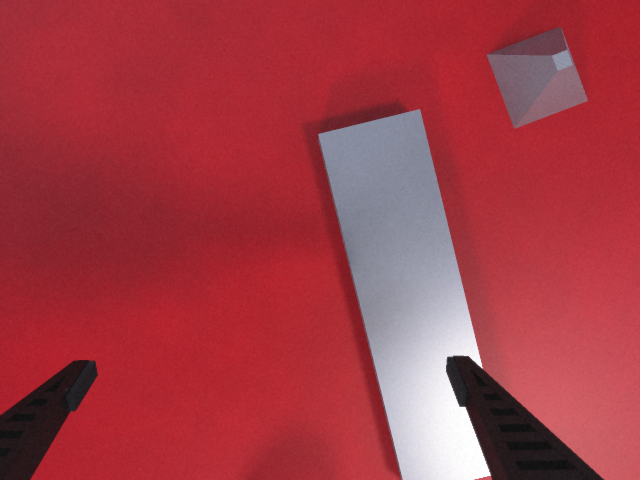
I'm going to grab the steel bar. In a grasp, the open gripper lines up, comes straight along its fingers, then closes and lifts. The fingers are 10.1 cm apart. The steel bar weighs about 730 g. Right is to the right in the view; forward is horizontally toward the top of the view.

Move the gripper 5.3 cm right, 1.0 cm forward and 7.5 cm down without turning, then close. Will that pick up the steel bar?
Yes

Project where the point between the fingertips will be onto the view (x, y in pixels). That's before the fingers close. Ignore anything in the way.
[410, 300]

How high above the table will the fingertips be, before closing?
0.5 cm
